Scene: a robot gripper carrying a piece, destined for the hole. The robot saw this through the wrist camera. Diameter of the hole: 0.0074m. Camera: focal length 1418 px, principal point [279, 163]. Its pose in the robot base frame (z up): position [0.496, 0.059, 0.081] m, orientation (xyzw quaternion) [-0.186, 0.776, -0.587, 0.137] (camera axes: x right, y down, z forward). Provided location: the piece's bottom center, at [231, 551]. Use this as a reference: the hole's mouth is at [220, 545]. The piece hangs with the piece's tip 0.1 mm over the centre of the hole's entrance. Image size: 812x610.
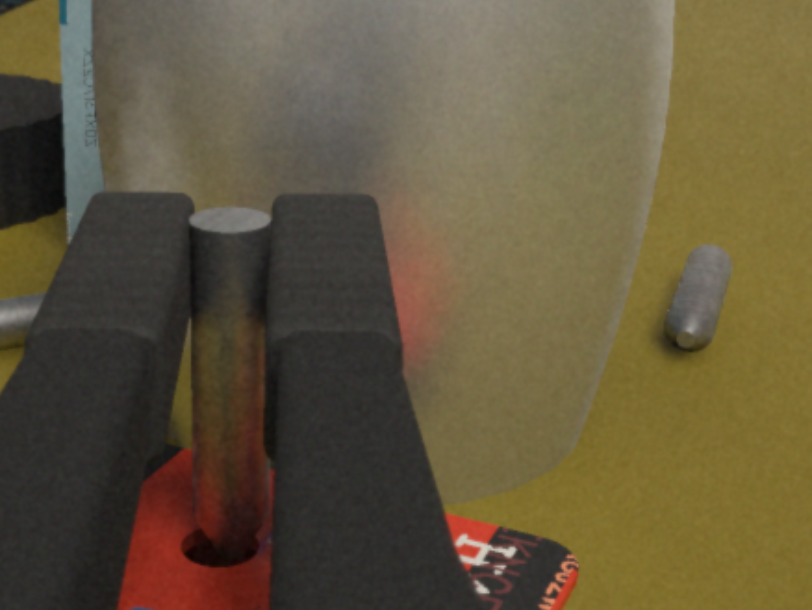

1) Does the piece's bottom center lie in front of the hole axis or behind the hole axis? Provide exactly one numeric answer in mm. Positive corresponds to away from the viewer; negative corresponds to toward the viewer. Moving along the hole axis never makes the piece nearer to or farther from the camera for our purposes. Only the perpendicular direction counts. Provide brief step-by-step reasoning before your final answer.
Bottom at [231, 551], hole at [220, 545]
Gap along the axis ≈ 0.1 mm
Pushed straight in, it lands at [231, 553]
Its miss has a component of 7.2 px toward the viewer
Scale that way ≈ 5.77 px/mm
Offset = 7.2 / 5.77 = 1.2 mm
Final answer: -1.2
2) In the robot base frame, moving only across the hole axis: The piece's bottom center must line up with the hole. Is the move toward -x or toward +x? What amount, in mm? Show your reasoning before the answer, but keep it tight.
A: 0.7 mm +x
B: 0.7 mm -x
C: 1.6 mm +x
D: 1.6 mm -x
Move to the right ≈ -1.1 mm, along [-0.87, -0.48, 0.00]
Move away from the viewer ≈ 1.3 mm, along [0.48, -0.87, 0.00]
x: -1.1 × -0.87 + 1.3 × 0.48 = 1.6 mm
Final answer: C
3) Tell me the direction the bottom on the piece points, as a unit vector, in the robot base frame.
[0.00, 0.00, -1.00]
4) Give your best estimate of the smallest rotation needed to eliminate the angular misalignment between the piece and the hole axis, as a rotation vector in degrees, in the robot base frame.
[0, 0, 0]
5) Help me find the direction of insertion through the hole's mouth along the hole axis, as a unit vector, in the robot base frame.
[0.00, 0.00, -1.00]
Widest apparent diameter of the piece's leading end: 26 px
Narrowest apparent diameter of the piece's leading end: 14 px
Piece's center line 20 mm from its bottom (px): [230, 351]
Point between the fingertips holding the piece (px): [233, 245]
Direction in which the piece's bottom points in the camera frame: [0.00, 0.96, 0.27]
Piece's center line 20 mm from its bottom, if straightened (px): [230, 351]
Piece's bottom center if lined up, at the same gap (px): [220, 544]
